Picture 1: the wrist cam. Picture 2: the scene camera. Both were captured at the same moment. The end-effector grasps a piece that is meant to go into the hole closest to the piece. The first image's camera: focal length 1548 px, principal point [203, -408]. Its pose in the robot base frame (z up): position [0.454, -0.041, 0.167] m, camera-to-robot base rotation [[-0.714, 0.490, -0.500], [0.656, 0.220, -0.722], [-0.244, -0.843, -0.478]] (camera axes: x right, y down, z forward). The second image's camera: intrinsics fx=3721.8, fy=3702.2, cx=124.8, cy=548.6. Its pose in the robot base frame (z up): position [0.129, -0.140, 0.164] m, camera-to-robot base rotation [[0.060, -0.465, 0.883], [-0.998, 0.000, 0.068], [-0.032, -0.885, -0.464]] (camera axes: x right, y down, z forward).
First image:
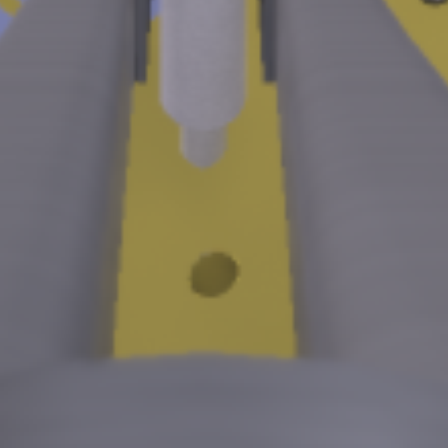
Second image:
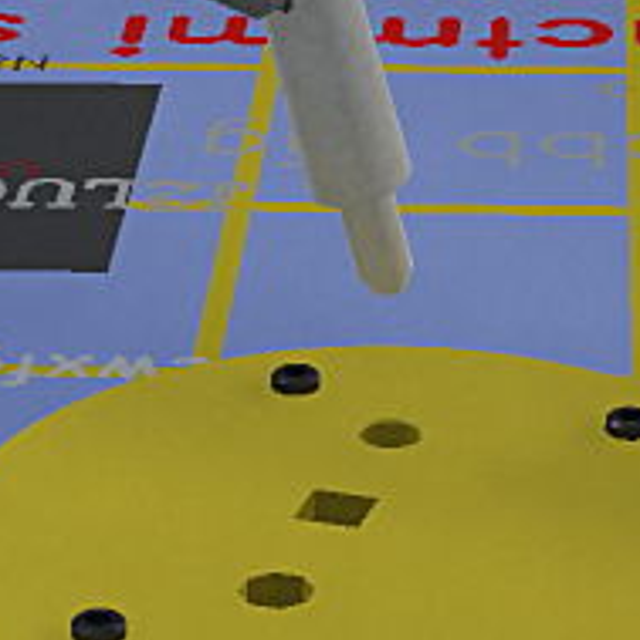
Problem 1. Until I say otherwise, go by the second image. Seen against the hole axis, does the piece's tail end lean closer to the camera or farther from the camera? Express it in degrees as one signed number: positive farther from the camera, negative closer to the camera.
-7
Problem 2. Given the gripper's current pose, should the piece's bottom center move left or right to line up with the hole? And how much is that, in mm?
0 mm
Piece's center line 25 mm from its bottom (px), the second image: [313, 13]
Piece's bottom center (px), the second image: [390, 286]
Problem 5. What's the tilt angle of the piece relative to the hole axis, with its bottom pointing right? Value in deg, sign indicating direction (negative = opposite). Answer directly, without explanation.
14
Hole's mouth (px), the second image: [390, 432]
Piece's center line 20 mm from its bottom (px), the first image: [203, 25]
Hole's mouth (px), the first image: [213, 272]
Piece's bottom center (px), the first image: [203, 155]
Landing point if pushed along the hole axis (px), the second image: [389, 451]
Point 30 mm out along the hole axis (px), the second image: [391, 93]
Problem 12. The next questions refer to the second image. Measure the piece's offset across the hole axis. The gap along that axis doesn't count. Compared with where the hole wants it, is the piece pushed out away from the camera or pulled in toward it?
Pulled in
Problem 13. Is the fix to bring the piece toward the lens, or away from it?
Away from the lens, 4 mm.
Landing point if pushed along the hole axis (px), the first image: [237, 249]
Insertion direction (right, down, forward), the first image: [0.24, 0.84, 0.48]
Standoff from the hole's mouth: 15 mm
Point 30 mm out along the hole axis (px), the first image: [137, 73]
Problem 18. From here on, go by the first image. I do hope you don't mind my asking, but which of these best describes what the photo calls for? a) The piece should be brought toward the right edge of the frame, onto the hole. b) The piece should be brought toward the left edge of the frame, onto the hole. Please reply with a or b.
b
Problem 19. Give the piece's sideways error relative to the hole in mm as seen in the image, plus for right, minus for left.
+3 mm
